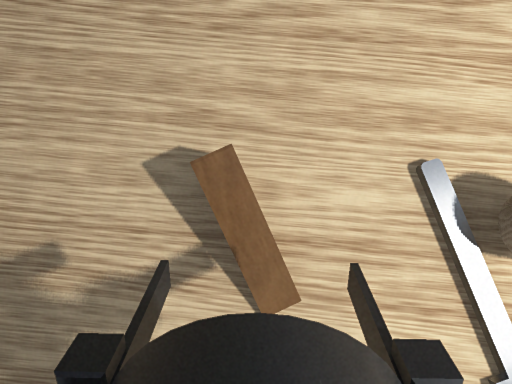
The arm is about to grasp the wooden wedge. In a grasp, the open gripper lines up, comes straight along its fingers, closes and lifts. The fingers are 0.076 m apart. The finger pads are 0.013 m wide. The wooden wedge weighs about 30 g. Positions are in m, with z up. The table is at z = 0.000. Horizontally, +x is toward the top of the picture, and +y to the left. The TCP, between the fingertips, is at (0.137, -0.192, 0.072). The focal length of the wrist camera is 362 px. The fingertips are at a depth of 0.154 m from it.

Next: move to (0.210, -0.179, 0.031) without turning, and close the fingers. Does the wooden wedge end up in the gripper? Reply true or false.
false

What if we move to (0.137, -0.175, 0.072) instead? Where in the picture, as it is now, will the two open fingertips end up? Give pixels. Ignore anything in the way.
(131, 272) and (308, 274)
